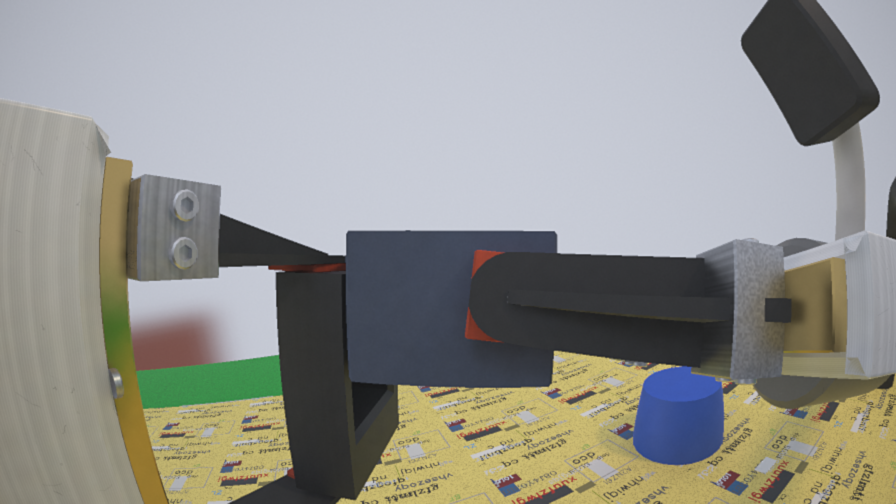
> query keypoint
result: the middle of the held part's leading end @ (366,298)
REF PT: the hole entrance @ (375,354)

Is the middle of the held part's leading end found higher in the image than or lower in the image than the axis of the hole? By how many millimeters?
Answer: higher, 16.9 mm
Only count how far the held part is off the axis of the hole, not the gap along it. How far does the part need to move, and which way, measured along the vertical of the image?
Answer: 16.9 mm toward the bottom
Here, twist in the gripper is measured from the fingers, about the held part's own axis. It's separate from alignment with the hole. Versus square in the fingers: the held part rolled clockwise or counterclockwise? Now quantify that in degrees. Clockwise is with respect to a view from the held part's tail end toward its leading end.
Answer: counterclockwise, 12.5°
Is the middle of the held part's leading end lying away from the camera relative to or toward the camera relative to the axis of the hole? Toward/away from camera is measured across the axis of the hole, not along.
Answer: toward
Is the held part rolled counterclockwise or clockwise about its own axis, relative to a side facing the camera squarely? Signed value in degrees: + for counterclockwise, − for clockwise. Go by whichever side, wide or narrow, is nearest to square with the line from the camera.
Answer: 8.2
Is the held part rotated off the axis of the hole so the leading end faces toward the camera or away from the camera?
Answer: toward
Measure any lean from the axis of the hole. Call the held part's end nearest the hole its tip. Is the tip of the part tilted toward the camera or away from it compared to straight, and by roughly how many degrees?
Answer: Toward the camera, 2.6°
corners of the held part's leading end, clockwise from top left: (345,234), (381,237), (382,342), (349,376)
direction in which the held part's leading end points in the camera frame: [-1.00, -0.01, 0.07]
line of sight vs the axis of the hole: 72.8°
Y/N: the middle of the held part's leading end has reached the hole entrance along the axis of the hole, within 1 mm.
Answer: yes
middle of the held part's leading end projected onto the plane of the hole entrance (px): (363,297)
